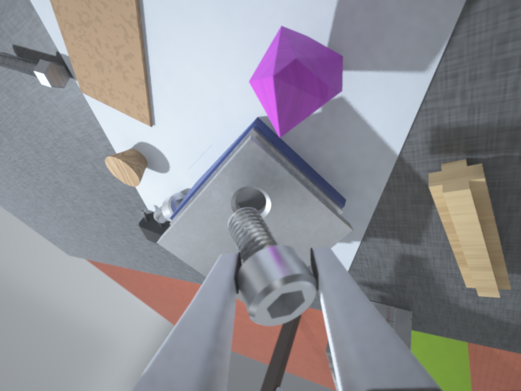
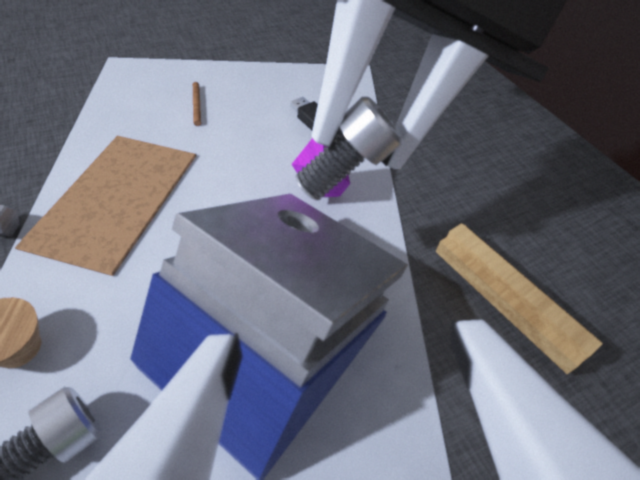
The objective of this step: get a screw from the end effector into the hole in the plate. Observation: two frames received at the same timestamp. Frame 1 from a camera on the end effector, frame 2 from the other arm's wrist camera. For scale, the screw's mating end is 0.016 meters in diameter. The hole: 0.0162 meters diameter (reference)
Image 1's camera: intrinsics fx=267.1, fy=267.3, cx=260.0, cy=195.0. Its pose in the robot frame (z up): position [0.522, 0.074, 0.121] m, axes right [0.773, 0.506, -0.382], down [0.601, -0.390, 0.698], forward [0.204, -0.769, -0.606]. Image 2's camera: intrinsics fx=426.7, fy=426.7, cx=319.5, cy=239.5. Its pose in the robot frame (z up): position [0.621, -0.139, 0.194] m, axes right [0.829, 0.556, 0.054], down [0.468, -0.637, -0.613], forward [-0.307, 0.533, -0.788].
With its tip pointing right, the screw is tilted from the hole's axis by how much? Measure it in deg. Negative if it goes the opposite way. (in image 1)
-24
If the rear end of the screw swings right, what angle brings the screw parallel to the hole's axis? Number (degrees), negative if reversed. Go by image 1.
-24
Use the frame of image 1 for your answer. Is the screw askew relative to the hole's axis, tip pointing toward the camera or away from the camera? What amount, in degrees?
Toward, 8 deg
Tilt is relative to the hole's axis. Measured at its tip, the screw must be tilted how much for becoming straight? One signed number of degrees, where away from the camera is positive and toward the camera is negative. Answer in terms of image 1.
+8°
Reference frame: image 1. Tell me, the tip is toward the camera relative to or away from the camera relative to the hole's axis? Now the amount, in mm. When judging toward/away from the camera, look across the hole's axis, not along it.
Away, 1 mm
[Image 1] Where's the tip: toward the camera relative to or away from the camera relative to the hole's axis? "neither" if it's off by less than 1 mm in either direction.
neither
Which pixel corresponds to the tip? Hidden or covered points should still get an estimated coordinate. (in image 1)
(244, 220)
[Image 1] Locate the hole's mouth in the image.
(250, 204)
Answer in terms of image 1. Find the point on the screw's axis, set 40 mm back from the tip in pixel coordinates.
(280, 293)
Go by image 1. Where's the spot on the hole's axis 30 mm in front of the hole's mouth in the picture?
(246, 236)
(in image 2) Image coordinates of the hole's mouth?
(298, 220)
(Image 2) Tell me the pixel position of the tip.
(307, 187)
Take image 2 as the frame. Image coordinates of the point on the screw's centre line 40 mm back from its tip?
(376, 125)
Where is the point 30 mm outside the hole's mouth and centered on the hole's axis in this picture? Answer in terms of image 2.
(322, 160)
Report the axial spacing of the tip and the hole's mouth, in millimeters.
17 mm
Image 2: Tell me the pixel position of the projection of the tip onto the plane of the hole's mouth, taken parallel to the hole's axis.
(294, 219)
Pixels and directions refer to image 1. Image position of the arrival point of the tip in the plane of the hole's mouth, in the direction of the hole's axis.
(246, 204)
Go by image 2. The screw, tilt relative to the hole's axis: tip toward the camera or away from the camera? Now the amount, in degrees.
Away, 4 deg
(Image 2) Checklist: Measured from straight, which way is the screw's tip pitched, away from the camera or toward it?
The tip is pitched 4° away from the camera.
